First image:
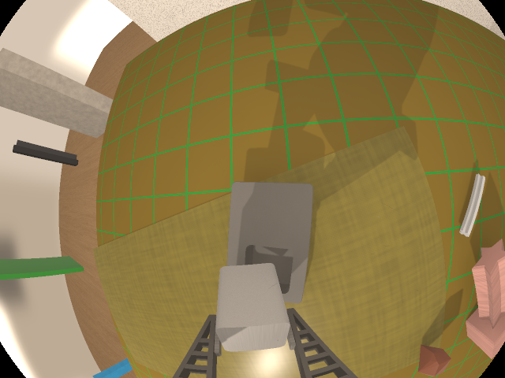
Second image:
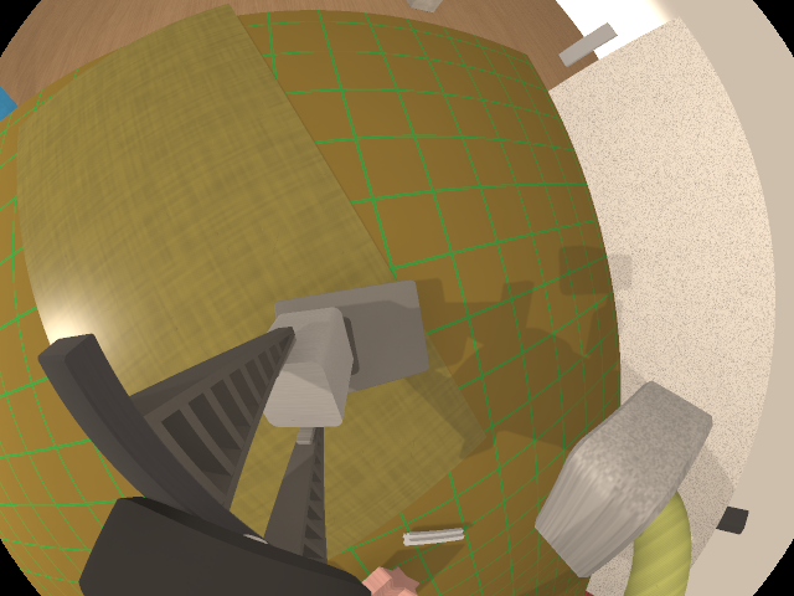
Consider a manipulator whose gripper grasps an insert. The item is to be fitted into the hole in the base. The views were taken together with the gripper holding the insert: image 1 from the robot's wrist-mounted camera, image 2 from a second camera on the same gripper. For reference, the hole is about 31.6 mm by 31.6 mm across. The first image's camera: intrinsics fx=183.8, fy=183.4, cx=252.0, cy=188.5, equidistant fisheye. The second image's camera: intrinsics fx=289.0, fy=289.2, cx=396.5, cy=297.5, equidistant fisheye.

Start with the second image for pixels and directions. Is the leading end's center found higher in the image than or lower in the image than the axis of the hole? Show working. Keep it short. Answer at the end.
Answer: Leading end at x=315, y=340, hole at x=326, y=350
Gap along the axis ≈ 12.9 mm
Pushed straight in, it lands at x=312, y=338
Its miss has a component of 13.1 px up in the image
Scale that way ≈ 1.94 px/mm
Offset = 13.1 / 1.94 = 6.8 mm
Answer: higher
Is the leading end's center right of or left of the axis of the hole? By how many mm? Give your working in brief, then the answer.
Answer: Leading end at x=315, y=340, hole at x=326, y=350
Gap along the axis ≈ 12.9 mm
Pushed straight in, it lands at x=312, y=338
Its miss has a component of 13.6 px left
Scale that way ≈ 1.92 px/mm
Offset = 13.6 / 1.92 = 7.1 mm
Answer: left, 7.1 mm
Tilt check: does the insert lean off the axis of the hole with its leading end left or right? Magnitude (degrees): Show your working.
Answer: Leading end at x=315, y=340
30 mm back along its center line: x=298, y=382
If it were straight, that would be at x=325, y=348
The difference has a component of 26.4 px left
At about 2.64 px/mm, that's 26.4 / 2.64 = 10.0 mm
Its tail end leans asin(10.0 / 30) = 19° that way, so its leading end points right
Answer: right, 19 degrees
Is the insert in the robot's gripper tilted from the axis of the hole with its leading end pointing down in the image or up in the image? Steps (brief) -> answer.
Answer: Leading end at x=315, y=340
30 mm back along its center line: x=298, y=382
If it were straight, that would be at x=325, y=348
The difference has a component of 36.4 px down in the image
At about 2.63 px/mm, that's 36.4 / 2.63 = 13.8 mm
Its tail end leans asin(13.8 / 30) = 27° that way, so its leading end points up in the image
Answer: up
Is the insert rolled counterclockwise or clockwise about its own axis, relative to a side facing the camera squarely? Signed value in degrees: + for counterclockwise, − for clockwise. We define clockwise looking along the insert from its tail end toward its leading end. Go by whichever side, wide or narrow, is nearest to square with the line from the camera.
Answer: 35
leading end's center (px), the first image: x=248, y=282
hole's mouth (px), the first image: x=267, y=270
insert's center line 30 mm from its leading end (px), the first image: x=252, y=325
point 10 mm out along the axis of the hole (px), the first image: x=263, y=275
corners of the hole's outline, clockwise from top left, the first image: x=246, y=244, x=293, y=249, x=288, y=294, x=243, y=286
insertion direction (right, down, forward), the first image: [0.32, 0.11, 0.94]
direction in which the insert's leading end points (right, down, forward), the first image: [-0.08, -0.34, 0.94]
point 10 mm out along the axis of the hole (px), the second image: x=329, y=353
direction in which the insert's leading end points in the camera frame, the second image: [-0.01, -0.42, 0.91]
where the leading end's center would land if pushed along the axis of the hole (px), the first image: x=255, y=276
